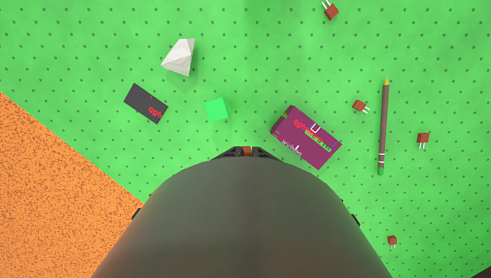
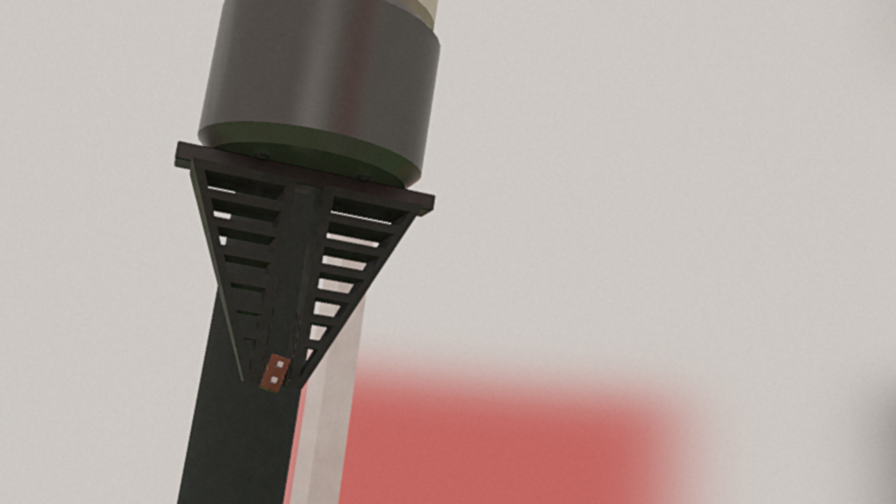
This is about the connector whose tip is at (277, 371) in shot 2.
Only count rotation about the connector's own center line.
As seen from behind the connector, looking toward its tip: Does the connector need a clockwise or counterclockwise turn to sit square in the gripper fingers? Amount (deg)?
clockwise, 11°
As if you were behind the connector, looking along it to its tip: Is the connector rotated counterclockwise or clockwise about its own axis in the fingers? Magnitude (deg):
counterclockwise, 11°
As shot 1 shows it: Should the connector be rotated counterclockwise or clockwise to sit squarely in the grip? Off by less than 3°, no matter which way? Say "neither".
clockwise
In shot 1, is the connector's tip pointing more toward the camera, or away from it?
away
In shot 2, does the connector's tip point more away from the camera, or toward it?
toward
